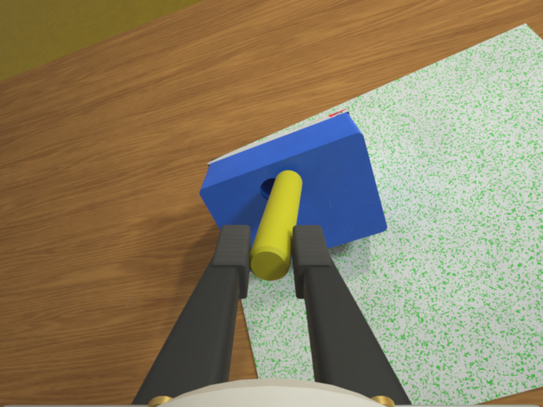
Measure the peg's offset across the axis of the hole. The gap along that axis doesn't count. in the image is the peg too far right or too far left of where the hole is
too far right

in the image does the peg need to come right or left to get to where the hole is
left

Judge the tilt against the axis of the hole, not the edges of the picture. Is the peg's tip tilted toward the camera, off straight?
No.

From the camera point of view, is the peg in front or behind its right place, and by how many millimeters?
In front, 7.1 mm

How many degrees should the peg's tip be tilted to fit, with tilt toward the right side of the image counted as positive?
-8°

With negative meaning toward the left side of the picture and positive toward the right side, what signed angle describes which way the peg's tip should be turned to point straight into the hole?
-8°
